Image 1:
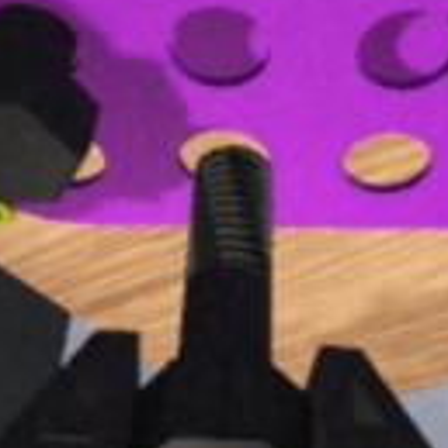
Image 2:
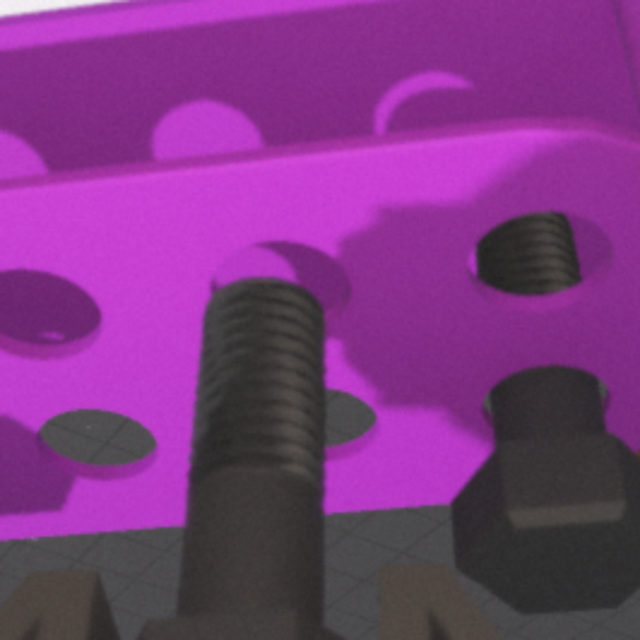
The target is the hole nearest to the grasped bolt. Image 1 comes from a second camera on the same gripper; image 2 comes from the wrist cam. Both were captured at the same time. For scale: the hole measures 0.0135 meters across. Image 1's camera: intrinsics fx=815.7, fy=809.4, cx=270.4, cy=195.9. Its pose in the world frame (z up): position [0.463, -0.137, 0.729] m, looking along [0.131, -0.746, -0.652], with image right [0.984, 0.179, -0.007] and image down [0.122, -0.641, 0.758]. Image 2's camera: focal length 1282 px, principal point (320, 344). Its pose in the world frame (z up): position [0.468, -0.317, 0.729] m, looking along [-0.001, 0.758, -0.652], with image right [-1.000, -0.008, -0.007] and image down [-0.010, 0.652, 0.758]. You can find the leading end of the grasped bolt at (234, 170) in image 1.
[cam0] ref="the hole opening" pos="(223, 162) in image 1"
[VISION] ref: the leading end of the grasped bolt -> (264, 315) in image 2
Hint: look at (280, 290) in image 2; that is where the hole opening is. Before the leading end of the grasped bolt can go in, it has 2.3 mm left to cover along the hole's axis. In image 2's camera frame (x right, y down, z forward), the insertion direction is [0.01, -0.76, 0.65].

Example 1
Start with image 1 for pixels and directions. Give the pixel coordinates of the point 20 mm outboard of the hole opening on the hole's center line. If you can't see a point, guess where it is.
(217, 270)
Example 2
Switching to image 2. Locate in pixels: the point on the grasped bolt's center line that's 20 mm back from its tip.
(256, 490)
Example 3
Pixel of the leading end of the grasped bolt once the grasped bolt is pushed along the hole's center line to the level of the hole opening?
(265, 297)
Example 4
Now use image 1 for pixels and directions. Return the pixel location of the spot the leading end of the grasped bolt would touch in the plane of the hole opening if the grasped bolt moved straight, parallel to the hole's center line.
(234, 159)
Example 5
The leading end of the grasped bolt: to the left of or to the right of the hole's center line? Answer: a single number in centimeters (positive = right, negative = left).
0.2
